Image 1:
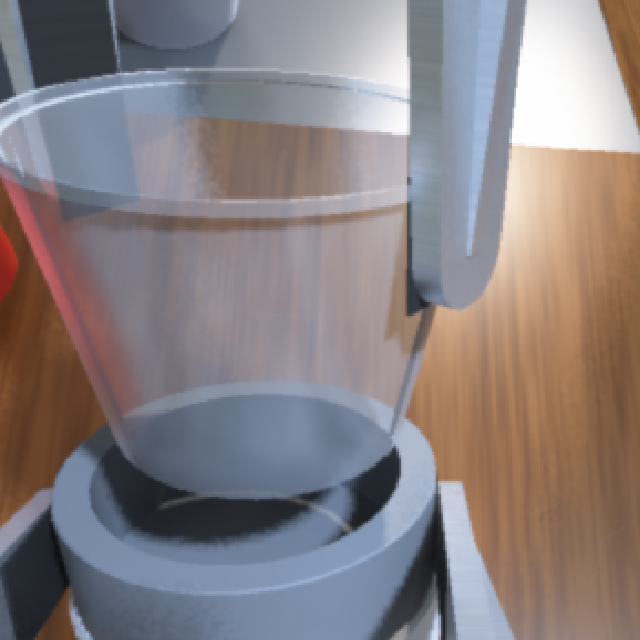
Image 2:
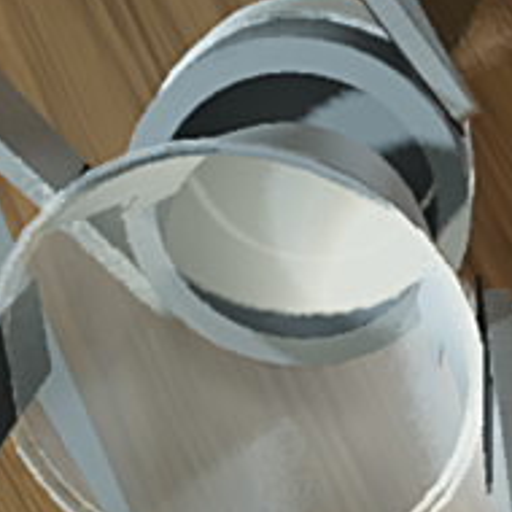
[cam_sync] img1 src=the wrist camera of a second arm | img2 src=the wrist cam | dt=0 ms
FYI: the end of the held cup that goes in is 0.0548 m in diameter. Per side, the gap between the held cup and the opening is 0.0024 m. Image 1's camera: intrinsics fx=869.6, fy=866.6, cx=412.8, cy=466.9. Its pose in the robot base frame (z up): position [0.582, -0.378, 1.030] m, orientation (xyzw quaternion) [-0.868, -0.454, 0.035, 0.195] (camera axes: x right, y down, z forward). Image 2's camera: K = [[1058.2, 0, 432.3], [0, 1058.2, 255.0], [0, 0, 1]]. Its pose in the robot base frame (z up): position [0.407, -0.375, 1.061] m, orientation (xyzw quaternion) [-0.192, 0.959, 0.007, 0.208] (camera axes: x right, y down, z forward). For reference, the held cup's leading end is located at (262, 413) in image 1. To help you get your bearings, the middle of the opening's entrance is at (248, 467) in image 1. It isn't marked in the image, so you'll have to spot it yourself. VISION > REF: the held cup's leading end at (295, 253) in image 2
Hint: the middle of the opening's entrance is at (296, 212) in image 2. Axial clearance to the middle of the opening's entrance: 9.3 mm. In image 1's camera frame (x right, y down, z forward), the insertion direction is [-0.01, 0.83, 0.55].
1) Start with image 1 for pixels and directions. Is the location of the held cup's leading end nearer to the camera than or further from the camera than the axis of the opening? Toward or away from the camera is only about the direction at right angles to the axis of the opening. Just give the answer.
further
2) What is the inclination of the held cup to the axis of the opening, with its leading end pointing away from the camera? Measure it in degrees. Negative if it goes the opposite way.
2
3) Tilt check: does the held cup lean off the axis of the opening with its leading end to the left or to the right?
left
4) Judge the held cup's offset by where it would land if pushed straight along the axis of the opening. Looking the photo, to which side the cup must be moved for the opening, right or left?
Left
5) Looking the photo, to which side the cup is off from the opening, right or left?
Right
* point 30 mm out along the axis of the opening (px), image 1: (232, 325)
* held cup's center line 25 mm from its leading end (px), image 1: (255, 293)
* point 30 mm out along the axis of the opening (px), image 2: (277, 267)
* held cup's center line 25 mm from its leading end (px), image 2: (271, 305)
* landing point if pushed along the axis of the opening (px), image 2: (300, 237)
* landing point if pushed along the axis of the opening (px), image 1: (266, 453)
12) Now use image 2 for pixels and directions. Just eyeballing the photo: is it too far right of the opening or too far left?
It's too far right.
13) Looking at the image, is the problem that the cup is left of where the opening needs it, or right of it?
It's right of it.
